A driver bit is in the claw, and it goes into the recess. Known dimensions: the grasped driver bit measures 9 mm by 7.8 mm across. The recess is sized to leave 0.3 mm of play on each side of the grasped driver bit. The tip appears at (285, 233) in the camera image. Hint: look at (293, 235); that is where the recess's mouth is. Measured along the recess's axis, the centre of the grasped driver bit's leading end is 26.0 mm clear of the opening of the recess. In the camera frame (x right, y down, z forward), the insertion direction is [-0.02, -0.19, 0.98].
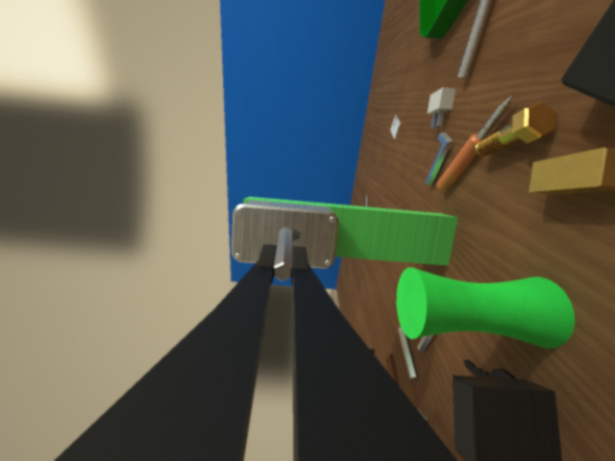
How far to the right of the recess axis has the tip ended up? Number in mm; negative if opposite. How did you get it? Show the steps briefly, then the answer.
Tip at (285, 233), recess at (293, 235)
Gap along the axis ≈ 26.0 mm
Pushed straight in, it lands at (287, 226)
Its miss has a component of 6.1 px left
Scale that way ≈ 1.36 px/mm
Offset = 6.1 / 1.36 = 4.5 mm
=> -4.5
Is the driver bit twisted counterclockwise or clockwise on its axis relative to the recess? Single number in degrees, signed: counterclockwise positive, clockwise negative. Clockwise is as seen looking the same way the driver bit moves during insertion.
0
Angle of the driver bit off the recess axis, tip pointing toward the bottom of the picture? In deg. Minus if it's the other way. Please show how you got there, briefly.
Tip at (285, 233)
50 mm back along its center line: (283, 265)
If it were straight, that would be at (279, 255)
The difference has a component of 9.6 px toward the bottom of the picture
At about 2.11 px/mm, that's 9.6 / 2.11 = 4.5 mm
Its back end leans asin(4.5 / 50) = 5° that way, so its tip points toward the top of the picture
=> -5
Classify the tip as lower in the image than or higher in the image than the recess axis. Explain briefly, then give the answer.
Tip at (285, 233), recess at (293, 235)
Gap along the axis ≈ 26.0 mm
Pushed straight in, it lands at (287, 226)
Its miss has a component of 8.6 px toward the top of the picture
Scale that way ≈ 1.33 px/mm
Offset = 8.6 / 1.33 = 6.5 mm
=> Higher
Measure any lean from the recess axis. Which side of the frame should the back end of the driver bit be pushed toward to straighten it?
Left
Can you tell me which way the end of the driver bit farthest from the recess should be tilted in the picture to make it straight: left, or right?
Left
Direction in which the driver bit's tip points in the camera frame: [-0.06, -0.28, 0.96]
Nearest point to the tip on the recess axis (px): (292, 243)
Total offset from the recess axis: 7.8 mm
